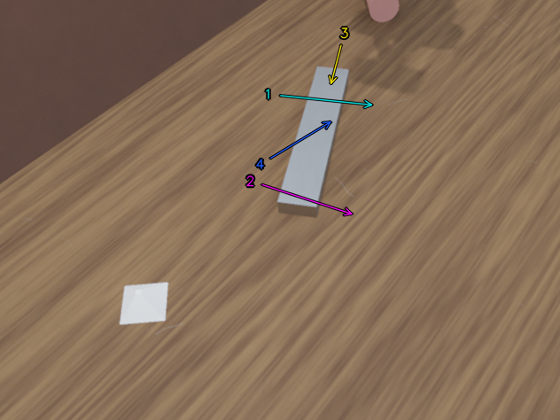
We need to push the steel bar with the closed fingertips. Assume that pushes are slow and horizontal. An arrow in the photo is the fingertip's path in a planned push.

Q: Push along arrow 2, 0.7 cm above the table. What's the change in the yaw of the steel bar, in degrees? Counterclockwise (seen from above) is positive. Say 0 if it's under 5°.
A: 31
